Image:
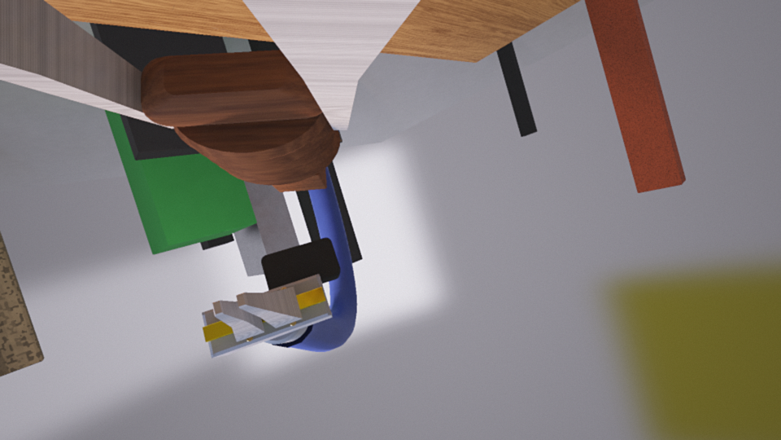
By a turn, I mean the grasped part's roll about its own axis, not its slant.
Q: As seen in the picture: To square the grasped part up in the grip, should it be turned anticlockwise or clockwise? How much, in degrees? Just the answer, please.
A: 5° clockwise
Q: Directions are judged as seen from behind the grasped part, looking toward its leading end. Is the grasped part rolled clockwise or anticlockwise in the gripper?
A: Anticlockwise
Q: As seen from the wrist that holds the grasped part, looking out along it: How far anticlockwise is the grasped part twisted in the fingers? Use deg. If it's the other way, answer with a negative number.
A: +5
